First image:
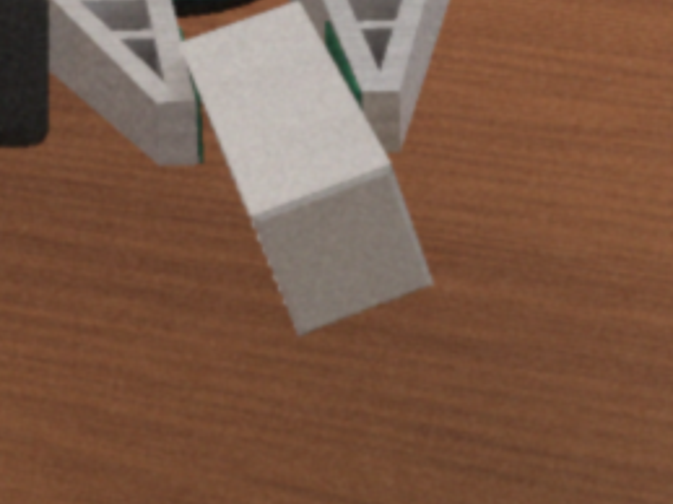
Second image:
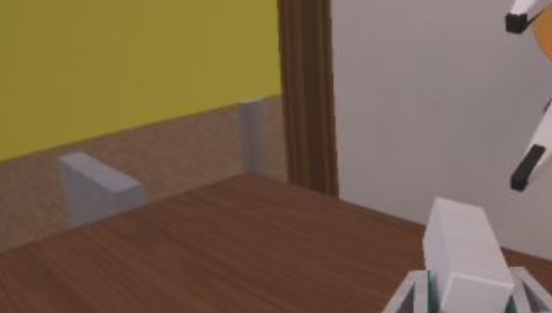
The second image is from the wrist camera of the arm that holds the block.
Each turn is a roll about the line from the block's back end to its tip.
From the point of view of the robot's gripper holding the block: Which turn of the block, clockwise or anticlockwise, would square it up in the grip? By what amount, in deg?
18° anticlockwise
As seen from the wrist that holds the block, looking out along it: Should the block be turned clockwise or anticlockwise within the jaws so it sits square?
Anticlockwise
